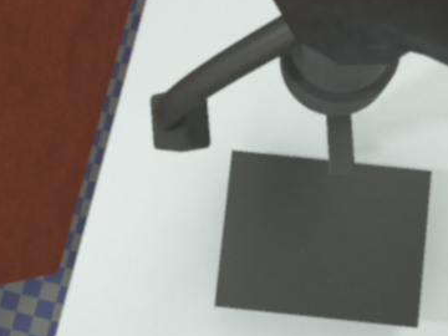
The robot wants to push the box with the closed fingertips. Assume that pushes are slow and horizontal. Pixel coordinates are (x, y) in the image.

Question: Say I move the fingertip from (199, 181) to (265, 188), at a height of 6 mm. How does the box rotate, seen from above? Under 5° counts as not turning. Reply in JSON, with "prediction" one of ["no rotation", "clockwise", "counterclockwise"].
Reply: {"prediction": "clockwise"}

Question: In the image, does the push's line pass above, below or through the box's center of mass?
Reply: Above it

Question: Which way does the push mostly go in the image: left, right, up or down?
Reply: right
